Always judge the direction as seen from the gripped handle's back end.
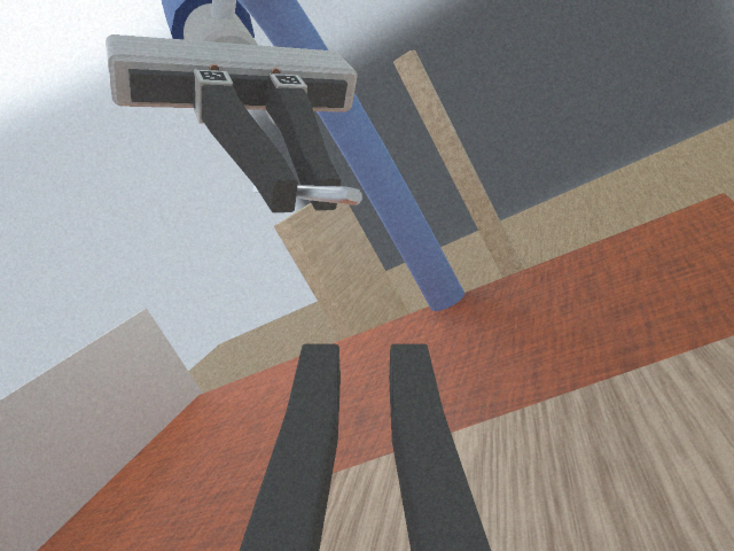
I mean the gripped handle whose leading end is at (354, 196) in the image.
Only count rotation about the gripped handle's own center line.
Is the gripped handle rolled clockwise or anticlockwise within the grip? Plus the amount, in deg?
Anticlockwise, 13 degrees
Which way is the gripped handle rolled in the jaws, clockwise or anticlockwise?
Anticlockwise
